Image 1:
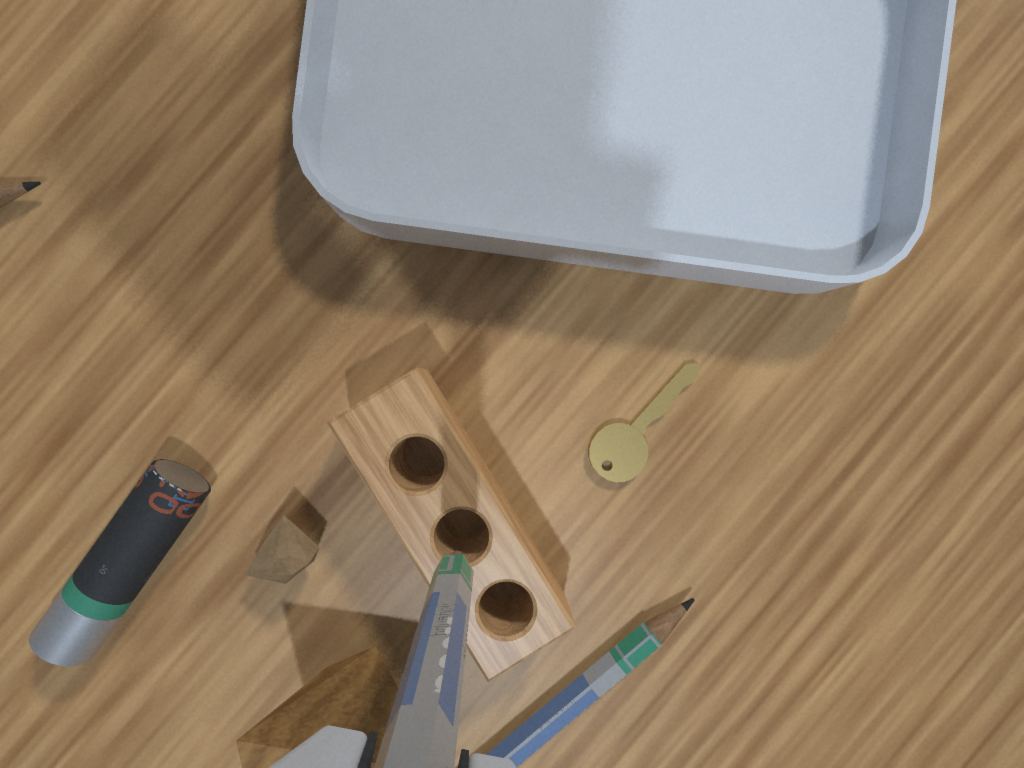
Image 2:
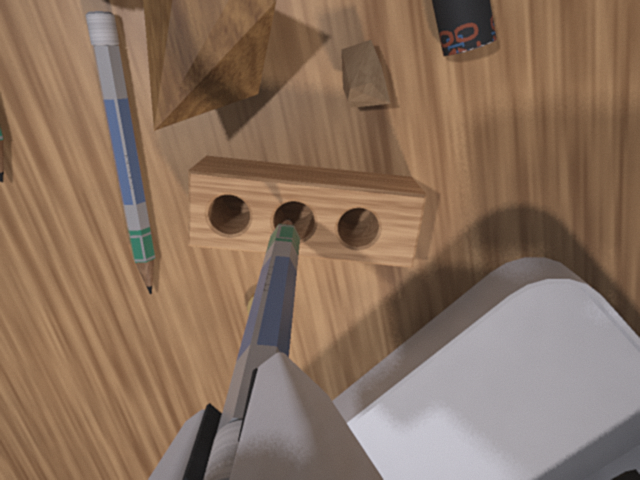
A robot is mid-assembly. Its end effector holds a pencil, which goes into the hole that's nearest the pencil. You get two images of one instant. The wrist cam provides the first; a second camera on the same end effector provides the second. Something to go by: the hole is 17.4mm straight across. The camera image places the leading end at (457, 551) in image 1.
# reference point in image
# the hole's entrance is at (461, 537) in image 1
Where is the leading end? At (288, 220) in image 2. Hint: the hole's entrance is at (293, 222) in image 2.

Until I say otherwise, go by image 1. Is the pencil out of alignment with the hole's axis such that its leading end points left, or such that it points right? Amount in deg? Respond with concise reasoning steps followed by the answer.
Leading end at (457, 551)
50 mm back along its center line: (444, 616)
If it were straight, that would be at (445, 616)
The difference has a component of 0.3 px left
At about 4.54 px/mm, that's 0.3 / 4.54 = 0.1 mm
Its tail end leans asin(0.1 / 50) = 0° that way
Answer: 0 degrees

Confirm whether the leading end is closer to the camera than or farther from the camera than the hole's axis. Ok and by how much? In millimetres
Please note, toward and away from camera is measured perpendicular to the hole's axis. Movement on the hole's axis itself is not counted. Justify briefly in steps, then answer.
Image 1: leading end at (457, 551), hole at (461, 537)
Image 2: leading end at (288, 220), hole at (293, 222)
Let g be the gap along the axis, d the offset away from image 1's camera, and s the offset to the right in image 1
s ≈ -0.2 mm
In image 1 it looks 4.1 mm out along the axis: 0.26 g + 0.97 d = 4.1
In image 2 it looks -0.5 mm out along the axis: 0.33 g - 0.6 d + 0.73 s = -0.5
Solving: g = 4.4 mm, d = 3.0 mm
Answer: 3.0 mm farther
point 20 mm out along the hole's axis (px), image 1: (457, 556)
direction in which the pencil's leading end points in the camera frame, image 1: [-0.03, -0.01, 1.00]
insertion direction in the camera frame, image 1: [-0.03, -0.01, 1.00]
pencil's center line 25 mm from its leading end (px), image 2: (284, 242)
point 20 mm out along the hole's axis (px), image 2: (291, 239)
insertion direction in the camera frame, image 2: [0.00, -0.35, 0.94]
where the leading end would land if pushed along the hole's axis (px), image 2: (289, 216)
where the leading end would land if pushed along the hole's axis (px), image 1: (458, 547)
